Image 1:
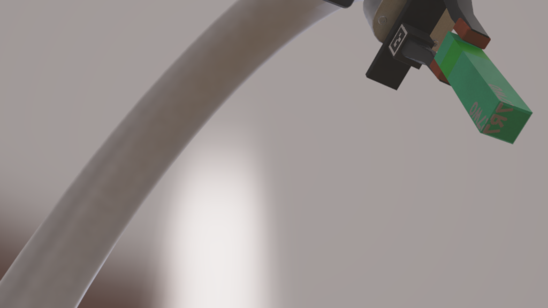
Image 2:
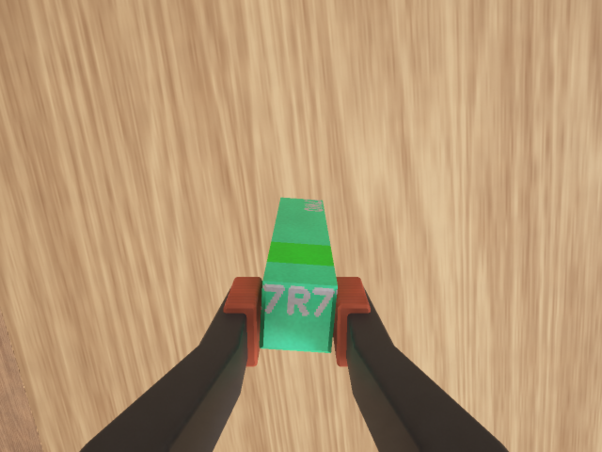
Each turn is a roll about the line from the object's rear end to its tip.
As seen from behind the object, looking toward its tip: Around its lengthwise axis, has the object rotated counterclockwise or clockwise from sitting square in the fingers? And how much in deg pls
Clockwise, 4°
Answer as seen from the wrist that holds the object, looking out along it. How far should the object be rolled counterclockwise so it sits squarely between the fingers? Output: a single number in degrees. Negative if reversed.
4
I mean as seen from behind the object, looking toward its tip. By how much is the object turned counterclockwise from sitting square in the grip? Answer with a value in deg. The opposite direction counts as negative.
-4
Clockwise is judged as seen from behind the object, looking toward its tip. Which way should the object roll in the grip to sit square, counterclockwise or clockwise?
Counterclockwise
